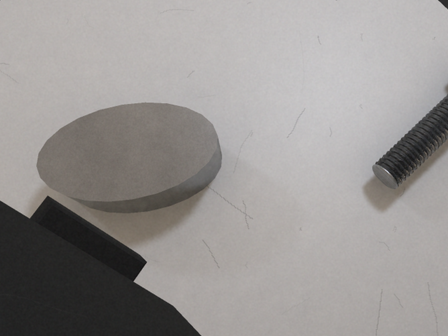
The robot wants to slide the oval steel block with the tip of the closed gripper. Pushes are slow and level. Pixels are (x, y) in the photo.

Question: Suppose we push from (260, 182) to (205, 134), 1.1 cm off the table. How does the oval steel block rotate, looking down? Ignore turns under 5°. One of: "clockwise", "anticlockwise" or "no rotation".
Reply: anticlockwise
